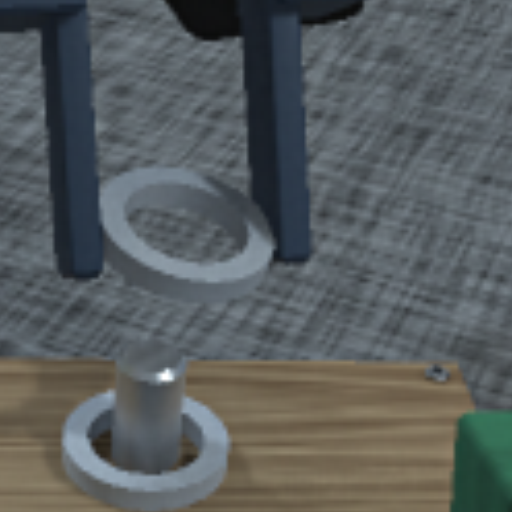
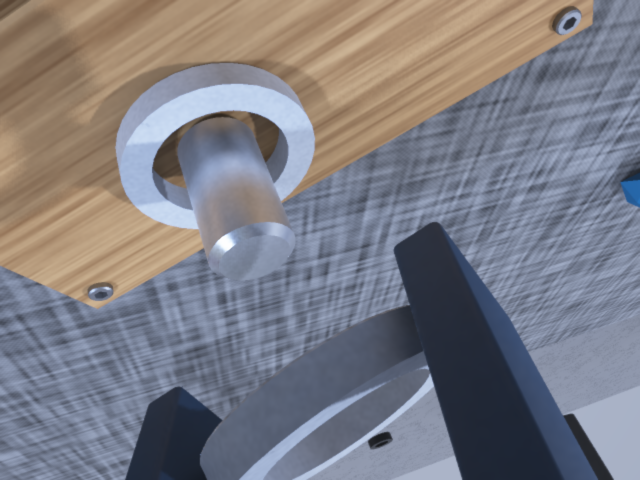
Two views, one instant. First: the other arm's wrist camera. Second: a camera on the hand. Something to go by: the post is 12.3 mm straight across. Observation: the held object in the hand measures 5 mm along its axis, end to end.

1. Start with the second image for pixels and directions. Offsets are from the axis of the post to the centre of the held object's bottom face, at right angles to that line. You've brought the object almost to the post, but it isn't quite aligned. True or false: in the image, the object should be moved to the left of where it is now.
True
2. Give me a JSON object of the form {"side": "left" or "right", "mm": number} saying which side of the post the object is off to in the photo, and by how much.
{"side": "right", "mm": 3}
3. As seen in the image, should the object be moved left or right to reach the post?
Left
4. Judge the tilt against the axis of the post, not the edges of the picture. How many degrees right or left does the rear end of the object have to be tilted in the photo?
12° left.
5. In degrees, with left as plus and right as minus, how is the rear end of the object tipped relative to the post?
-12°
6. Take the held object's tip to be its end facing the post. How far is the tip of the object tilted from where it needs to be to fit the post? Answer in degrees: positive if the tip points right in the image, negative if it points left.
-12°
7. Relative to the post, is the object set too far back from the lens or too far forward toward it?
Too far forward toward the lens, 3 mm.
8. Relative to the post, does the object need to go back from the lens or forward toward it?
Back from the lens, 3 mm.
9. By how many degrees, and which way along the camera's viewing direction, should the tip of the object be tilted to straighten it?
4° away from the camera
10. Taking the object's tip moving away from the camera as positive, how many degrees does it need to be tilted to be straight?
4°
